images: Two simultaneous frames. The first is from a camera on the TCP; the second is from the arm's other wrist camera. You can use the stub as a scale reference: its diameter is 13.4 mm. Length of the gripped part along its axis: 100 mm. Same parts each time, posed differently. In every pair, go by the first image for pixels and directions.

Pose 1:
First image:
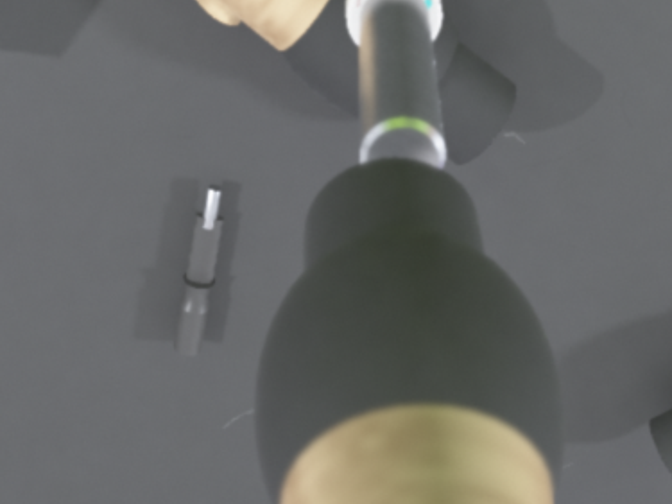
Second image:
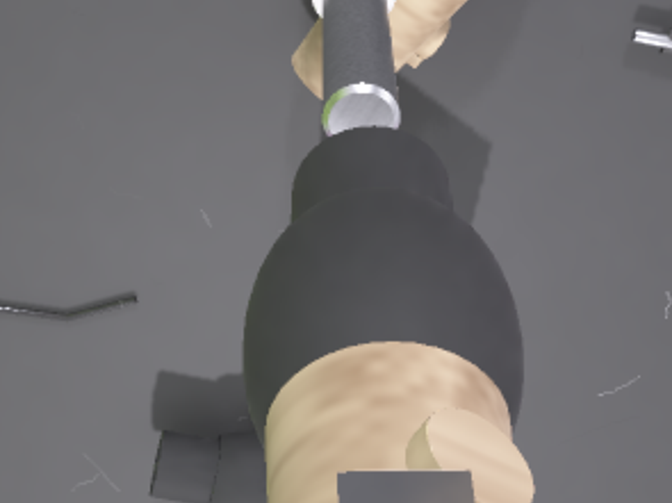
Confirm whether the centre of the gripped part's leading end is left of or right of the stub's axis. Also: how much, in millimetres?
2.2 mm left
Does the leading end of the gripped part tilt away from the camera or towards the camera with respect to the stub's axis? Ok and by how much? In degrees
0.1° towards
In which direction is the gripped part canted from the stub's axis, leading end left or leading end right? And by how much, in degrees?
1.5° left
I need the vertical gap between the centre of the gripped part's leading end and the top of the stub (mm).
19.6

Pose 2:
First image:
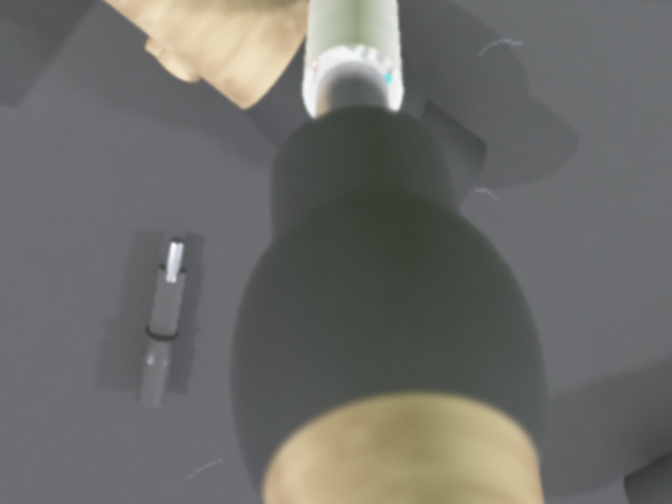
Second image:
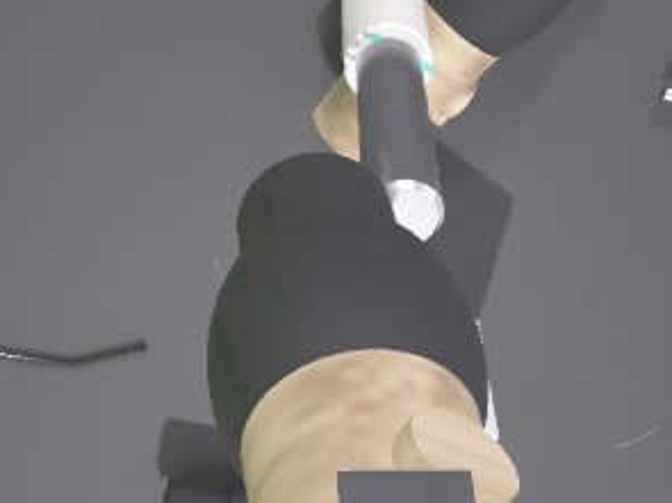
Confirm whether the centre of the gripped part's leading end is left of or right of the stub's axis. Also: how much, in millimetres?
1.1 mm right
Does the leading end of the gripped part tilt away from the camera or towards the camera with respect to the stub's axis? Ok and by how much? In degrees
6.3° towards
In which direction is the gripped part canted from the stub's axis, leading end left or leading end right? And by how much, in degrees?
4.6° left
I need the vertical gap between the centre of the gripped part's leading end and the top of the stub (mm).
2.4

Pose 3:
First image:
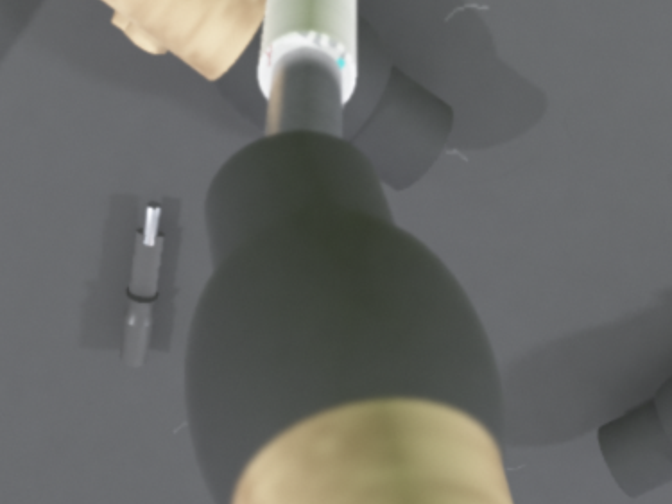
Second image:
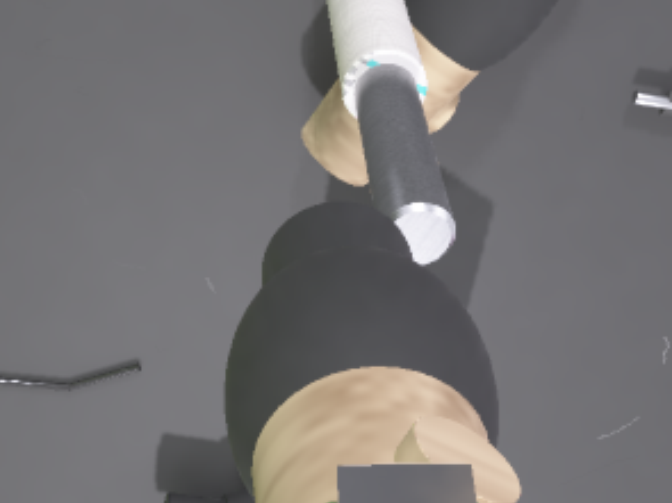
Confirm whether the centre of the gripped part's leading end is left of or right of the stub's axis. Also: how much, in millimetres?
0.9 mm left
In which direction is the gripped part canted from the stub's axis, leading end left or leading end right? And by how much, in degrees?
10.6° left
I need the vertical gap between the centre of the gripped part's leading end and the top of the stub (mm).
8.3

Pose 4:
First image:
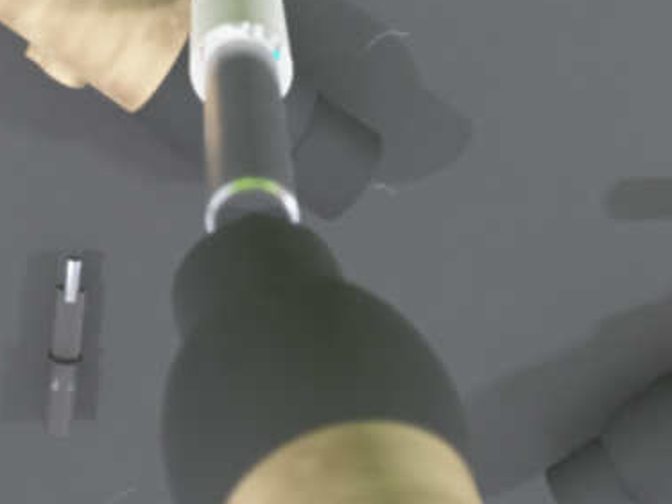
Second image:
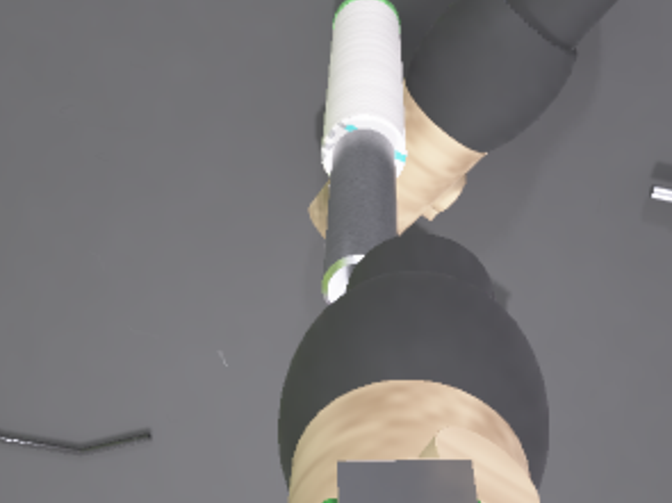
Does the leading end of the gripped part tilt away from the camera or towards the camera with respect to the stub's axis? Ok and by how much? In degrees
3.4° away
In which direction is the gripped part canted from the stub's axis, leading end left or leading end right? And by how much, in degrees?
8.6° left
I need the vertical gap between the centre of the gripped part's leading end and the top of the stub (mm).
3.3

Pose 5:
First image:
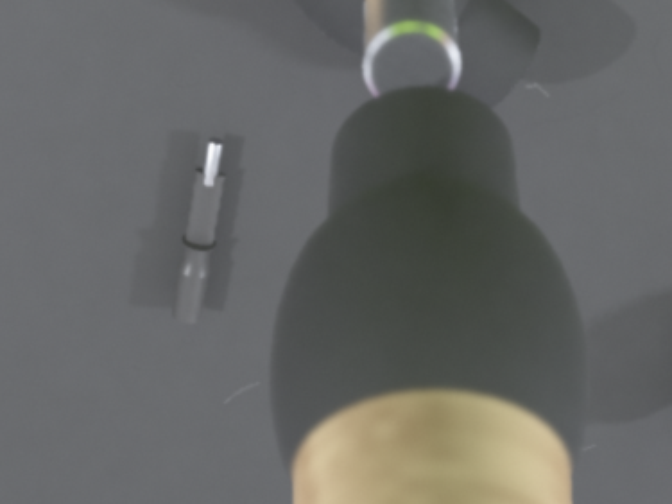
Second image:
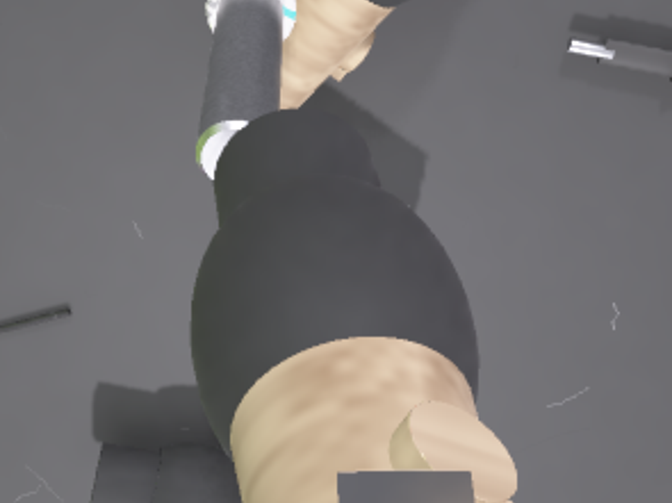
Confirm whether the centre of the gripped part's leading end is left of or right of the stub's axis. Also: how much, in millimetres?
0.9 mm right
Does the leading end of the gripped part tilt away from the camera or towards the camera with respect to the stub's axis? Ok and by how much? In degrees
8.4° towards
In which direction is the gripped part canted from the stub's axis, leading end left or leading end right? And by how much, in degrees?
0.6° right
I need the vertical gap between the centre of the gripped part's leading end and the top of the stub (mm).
8.0

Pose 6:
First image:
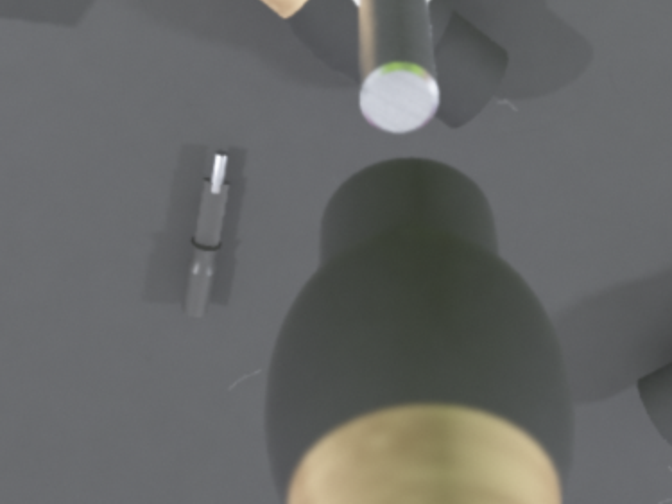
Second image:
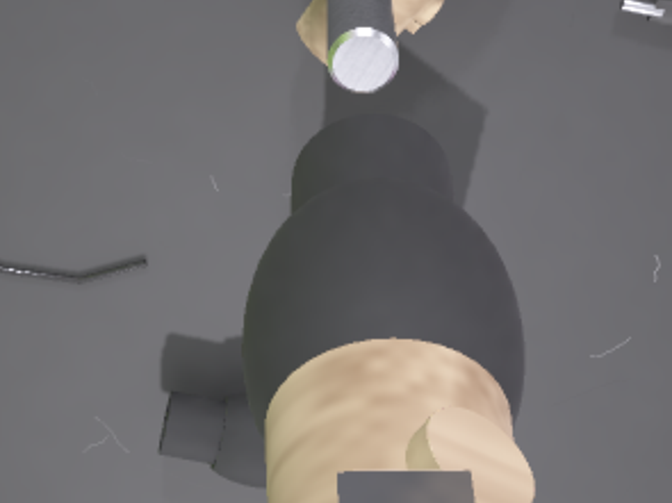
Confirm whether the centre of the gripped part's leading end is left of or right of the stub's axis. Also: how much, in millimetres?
0.0 mm
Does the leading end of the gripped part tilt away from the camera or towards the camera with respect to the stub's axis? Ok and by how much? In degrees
0.0°
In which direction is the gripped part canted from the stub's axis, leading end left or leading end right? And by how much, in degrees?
0.0°
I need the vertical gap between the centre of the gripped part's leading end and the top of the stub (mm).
40.7
